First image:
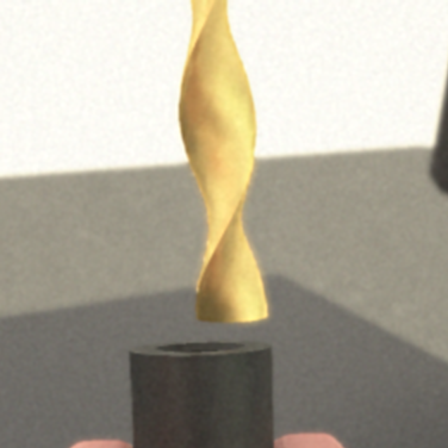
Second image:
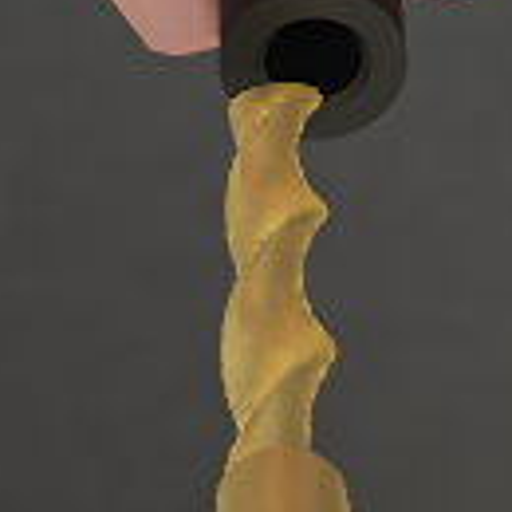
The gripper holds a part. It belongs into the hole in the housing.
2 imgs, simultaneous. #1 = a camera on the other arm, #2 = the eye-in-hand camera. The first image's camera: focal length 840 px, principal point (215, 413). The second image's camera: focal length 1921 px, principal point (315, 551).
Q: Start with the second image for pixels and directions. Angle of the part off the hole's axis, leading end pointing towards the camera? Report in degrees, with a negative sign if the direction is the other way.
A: -14
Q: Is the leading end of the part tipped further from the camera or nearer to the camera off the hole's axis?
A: further
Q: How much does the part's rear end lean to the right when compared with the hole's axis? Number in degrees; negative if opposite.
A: 0
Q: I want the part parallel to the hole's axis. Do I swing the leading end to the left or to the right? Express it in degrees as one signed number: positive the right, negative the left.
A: 0
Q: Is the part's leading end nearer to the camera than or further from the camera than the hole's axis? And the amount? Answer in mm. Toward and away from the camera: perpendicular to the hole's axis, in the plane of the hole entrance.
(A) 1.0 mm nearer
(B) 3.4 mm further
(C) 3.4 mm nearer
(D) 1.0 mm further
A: D
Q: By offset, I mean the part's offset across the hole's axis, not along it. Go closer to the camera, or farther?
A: Closer.
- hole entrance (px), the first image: (200, 347)
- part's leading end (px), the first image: (231, 317)
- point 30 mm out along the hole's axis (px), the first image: (189, 11)
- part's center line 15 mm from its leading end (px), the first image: (220, 155)
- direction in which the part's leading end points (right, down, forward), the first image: [0.08, 0.91, 0.41]
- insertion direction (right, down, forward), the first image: [0.03, 0.98, 0.18]
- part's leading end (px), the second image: (275, 103)
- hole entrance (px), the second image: (313, 66)
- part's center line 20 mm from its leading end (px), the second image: (277, 237)
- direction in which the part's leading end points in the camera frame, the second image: [-0.02, -0.62, 0.79]
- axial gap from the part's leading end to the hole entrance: 2.7 mm
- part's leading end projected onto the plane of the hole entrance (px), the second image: (274, 79)
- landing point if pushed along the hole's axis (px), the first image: (232, 345)
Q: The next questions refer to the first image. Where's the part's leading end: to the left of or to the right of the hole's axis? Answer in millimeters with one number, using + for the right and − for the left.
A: 3.1
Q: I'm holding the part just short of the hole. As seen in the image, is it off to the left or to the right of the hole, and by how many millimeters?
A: To the right, 3.1 mm
